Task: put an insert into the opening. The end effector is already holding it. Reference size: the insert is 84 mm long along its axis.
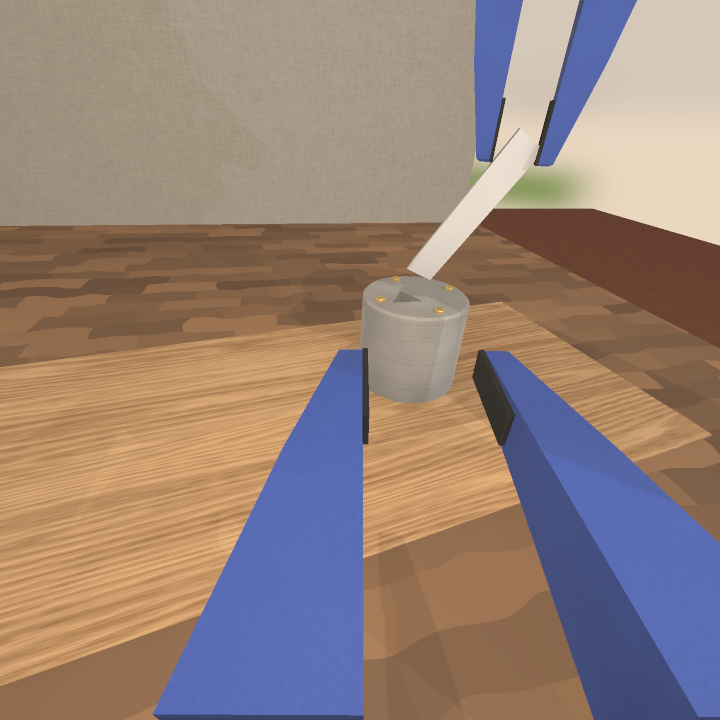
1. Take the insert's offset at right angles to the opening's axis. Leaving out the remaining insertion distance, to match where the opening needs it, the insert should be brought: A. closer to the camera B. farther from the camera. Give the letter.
A
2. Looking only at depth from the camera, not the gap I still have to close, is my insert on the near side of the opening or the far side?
It's on the far side.
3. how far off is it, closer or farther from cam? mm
farther, 4.3 mm
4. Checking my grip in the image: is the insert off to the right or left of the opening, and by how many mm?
Right, 4.3 mm
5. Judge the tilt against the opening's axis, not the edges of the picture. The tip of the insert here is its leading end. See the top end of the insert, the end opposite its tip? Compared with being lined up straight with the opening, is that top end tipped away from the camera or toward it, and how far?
Toward the camera, 6 degrees.
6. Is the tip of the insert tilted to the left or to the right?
The tip is tilted to the left.
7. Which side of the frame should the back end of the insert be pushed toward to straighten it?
Left
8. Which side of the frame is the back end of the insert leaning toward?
Right
